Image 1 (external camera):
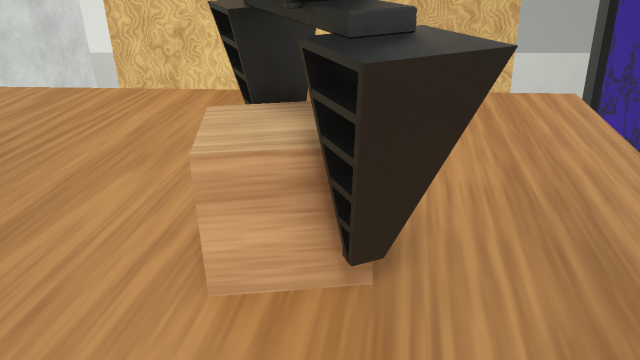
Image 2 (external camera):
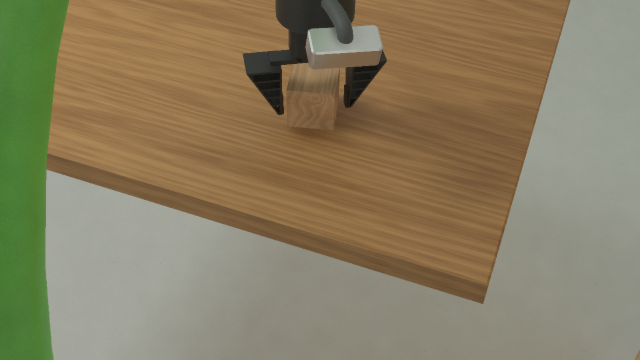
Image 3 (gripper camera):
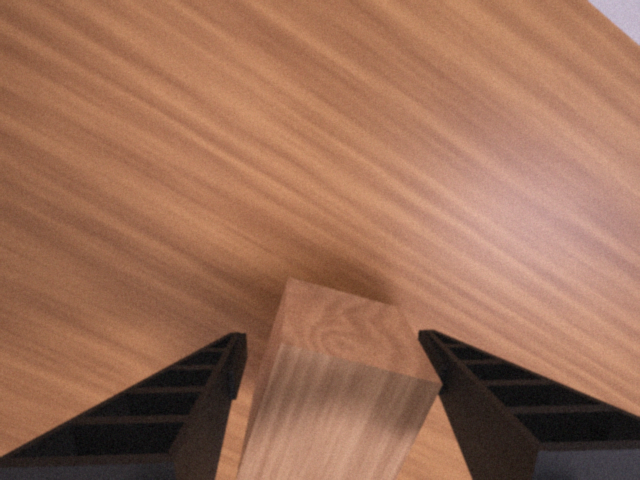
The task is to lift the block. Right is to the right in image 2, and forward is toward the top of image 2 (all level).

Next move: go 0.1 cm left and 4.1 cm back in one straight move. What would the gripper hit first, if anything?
Nothing
